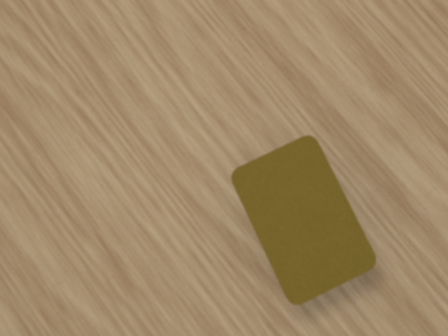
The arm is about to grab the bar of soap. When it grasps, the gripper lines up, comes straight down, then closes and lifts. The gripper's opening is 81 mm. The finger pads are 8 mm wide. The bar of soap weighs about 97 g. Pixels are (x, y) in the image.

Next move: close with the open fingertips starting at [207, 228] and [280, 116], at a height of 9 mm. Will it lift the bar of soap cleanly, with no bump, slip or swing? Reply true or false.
false
